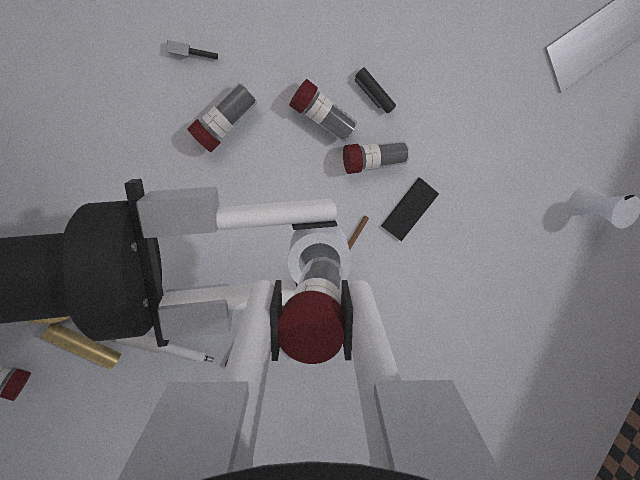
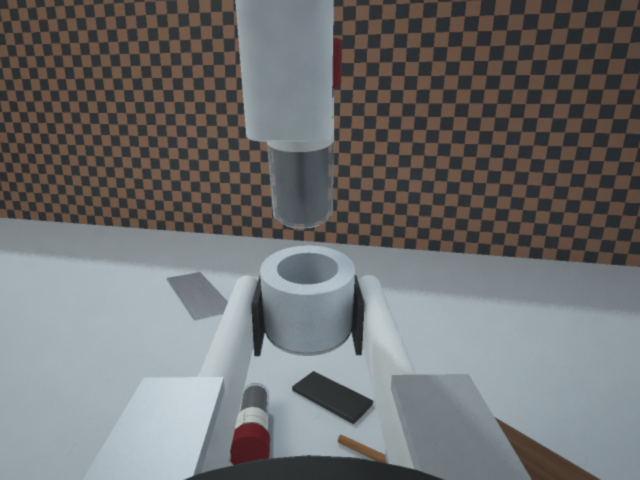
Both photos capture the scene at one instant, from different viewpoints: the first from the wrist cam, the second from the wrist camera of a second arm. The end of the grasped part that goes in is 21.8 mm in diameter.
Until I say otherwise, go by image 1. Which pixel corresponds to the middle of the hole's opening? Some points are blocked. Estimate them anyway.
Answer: (319, 263)
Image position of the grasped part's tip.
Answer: (323, 275)
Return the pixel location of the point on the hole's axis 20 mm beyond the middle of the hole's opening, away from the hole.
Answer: (320, 277)
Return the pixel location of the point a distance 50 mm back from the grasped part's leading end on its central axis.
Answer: (311, 325)
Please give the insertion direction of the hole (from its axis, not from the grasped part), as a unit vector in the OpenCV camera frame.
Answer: [-0.02, -0.32, 0.95]
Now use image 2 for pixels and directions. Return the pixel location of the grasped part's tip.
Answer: (303, 214)
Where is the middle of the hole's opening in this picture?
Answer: (307, 267)
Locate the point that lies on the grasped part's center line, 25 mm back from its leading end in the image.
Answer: (300, 148)
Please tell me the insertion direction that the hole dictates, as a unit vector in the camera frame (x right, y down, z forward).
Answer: [0.00, 0.89, 0.45]
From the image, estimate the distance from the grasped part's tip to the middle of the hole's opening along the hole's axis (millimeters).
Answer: 21.9 mm
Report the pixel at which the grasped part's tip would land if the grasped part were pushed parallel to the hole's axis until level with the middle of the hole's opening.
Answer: (304, 265)
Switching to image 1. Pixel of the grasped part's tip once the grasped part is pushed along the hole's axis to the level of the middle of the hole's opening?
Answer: (322, 260)
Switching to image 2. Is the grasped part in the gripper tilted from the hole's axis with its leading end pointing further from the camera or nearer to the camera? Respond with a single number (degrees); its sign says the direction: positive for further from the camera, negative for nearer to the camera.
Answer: 7
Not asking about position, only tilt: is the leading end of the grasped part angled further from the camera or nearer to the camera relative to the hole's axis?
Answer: Further
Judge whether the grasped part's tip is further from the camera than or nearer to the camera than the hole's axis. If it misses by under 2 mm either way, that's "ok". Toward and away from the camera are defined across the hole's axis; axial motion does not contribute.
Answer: ok
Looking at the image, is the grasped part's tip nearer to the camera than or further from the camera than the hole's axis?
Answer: Further
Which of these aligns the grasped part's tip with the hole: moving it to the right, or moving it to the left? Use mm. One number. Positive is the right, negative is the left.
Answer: 1.4
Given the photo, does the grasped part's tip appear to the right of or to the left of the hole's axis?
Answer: Left
